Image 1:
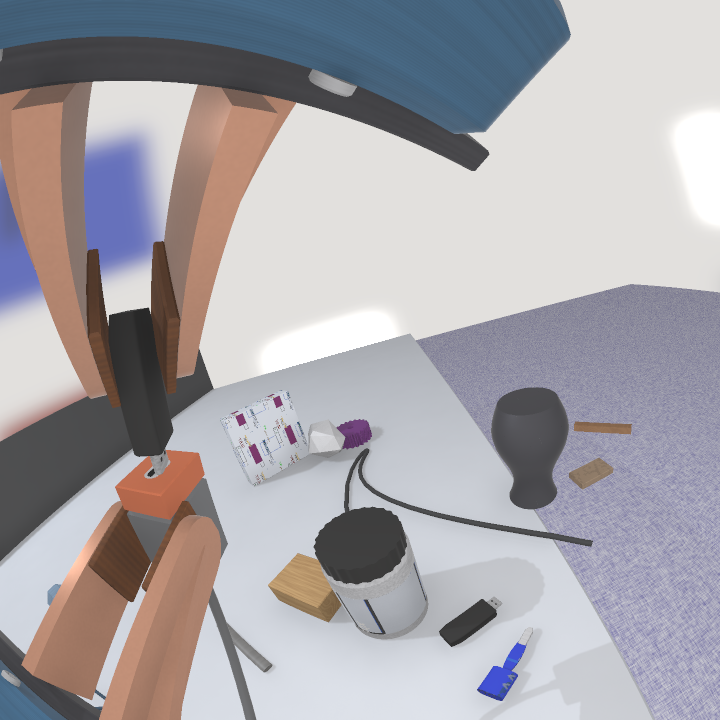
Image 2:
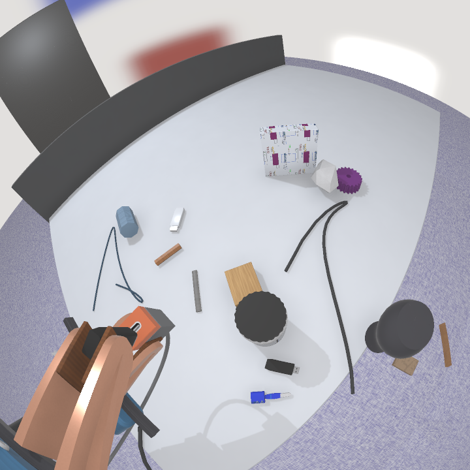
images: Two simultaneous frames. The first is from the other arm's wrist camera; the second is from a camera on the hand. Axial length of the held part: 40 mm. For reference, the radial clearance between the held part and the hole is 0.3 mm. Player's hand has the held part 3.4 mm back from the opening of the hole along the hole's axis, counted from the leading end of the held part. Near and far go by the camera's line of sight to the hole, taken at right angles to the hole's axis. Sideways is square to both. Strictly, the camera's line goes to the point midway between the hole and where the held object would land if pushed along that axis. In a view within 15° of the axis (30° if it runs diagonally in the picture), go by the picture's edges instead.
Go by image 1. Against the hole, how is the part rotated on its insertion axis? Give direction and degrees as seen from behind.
Anticlockwise 19°
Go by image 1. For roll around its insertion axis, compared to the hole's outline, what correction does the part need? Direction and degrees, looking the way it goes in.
Clockwise 19°
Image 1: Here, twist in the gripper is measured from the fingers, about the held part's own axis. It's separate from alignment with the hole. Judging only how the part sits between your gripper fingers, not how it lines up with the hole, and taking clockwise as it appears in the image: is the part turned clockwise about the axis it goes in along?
Yes
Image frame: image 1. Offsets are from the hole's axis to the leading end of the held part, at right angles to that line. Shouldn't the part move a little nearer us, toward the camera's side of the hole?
No
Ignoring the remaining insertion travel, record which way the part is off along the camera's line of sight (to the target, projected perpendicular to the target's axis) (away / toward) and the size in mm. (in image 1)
Toward, 7 mm
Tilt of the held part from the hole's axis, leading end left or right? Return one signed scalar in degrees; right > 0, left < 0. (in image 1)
0
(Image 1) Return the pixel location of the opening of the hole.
[157, 468]
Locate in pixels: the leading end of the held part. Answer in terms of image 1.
[162, 467]
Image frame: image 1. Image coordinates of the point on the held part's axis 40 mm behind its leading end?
[129, 312]
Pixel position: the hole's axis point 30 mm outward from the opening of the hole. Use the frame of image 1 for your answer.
[130, 365]
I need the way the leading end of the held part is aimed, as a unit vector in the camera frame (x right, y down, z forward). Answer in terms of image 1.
[0.02, 0.97, 0.26]
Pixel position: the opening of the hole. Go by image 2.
[134, 328]
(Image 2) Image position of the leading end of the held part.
[133, 339]
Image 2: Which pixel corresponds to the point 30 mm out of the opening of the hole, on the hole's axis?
[105, 328]
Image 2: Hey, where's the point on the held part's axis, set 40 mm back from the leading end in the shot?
[91, 344]
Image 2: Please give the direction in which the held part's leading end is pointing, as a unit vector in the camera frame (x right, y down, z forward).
[0.01, 0.36, 0.93]
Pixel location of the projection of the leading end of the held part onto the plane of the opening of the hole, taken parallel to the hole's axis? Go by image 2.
[136, 339]
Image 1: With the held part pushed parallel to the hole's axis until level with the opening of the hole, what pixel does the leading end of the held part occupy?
[165, 477]
